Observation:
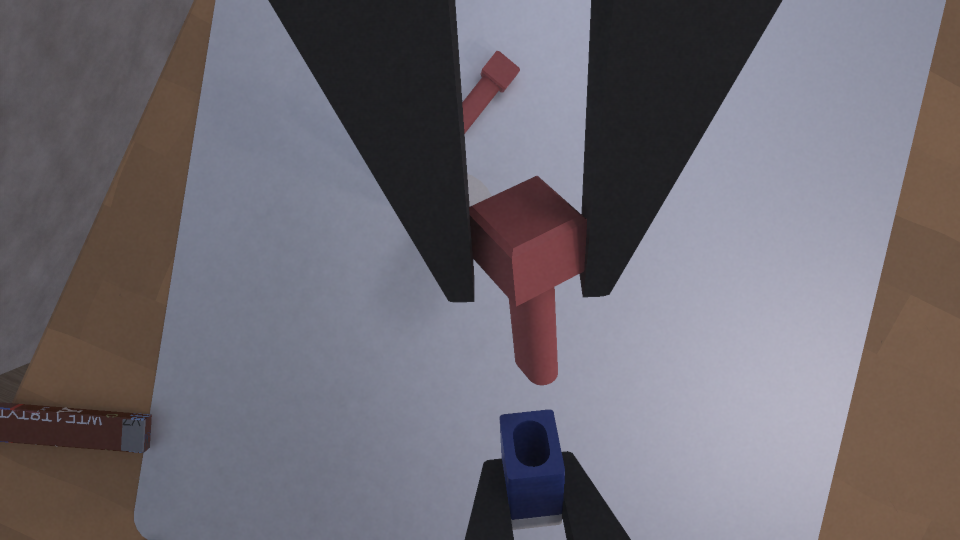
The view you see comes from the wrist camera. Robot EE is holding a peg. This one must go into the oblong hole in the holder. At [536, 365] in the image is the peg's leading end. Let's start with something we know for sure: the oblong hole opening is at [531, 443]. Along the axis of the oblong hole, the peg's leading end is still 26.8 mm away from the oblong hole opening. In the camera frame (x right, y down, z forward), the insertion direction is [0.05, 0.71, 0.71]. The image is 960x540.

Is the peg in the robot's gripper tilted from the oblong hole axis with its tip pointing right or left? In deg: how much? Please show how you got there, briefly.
Tip at [536, 365]
30 mm back along its center line: [528, 261]
If it were straight, that would be at [536, 260]
The difference has a component of 8.3 px left
At about 5.66 px/mm, that's 8.3 / 5.66 = 1.5 mm
Its rear end leans asin(1.5 / 30) = 3° that way, so its tip points right
Answer: 3° right
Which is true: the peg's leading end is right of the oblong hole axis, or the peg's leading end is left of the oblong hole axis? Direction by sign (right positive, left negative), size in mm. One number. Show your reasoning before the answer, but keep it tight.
Tip at [536, 365], oblong hole at [531, 443]
Gap along the axis ≈ 26.8 mm
Pushed straight in, it lands at [535, 438]
Its miss has a component of 4.5 px right
Scale that way ≈ 4.4 px/mm
Offset = 4.5 / 4.4 = 1.0 mm
Answer: 1.0
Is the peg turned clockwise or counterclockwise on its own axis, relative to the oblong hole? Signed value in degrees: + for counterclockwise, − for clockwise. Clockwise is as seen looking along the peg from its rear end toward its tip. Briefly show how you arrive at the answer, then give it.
Across its tip, its midline runs from [523, 372] to [549, 358]
Matched to the oblong hole, that would run from [520, 367] to [551, 363]
So it's rolled about 26° counterclockwise
Answer: 26
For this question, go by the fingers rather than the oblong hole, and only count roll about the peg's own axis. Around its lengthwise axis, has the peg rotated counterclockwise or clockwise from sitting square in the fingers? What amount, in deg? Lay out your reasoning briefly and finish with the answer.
Across its tip, its midline runs from [523, 372] to [549, 358]
Square in the fingers, that would run from [520, 366] to [551, 364]
So it's rolled about 30° counterclockwise
Answer: 30° counterclockwise
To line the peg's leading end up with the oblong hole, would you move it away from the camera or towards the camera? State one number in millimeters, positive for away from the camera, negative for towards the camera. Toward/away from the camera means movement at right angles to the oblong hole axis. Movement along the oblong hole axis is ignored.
-1.3
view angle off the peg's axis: 38°
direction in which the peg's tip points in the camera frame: [0.10, 0.70, 0.71]
